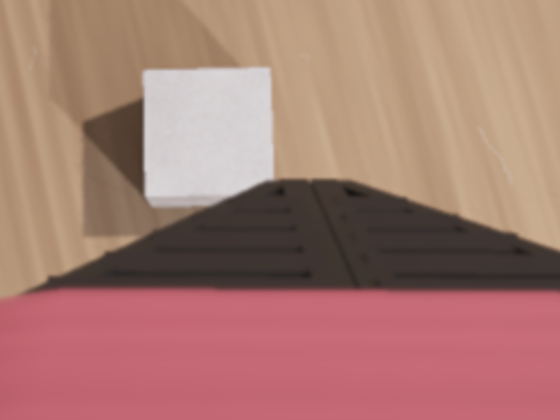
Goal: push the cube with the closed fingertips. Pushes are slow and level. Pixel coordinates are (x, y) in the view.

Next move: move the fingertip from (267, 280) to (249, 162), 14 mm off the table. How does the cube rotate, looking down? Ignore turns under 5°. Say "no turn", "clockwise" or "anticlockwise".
anticlockwise
